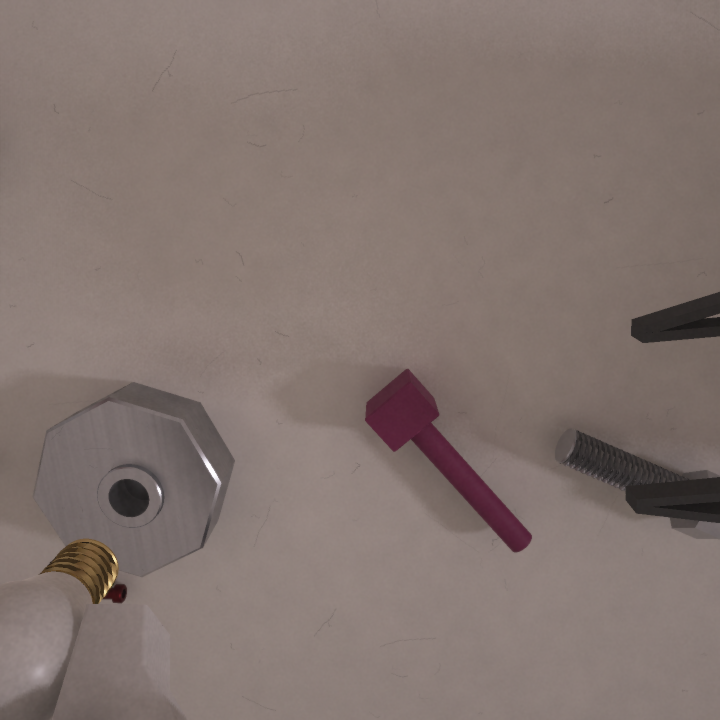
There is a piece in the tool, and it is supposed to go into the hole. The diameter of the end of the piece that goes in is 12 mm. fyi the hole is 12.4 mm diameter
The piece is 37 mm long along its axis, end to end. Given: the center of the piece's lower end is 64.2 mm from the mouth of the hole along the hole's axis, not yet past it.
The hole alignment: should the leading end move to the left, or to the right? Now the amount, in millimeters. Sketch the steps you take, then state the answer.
Leading end at [89, 564], hole at [128, 498]
Gap along the axis ≈ 64.2 mm
Pushed straight in, it lands at [189, 448]
Its miss has a component of 64.5 px to the right
Scale that way ≈ 3.32 px/mm
Offset = 64.5 / 3.32 = 19.4 mm
Answer: Left, 19.4 mm

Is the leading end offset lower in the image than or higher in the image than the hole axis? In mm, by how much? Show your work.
Leading end at [89, 564], hole at [128, 498]
Gap along the axis ≈ 64.2 mm
Pushed straight in, it lands at [189, 448]
Its miss has a component of 50.4 px toward the top of the picture
Scale that way ≈ 3.16 px/mm
Offset = 50.4 / 3.16 = 15.9 mm
Answer: Higher, 15.9 mm
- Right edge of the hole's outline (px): [149, 498]
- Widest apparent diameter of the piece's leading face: 60 px
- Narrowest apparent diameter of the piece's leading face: 52 px
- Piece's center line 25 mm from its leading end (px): [15, 653]
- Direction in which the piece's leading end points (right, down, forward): [0.03, -0.22, 0.97]
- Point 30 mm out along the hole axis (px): [81, 548]
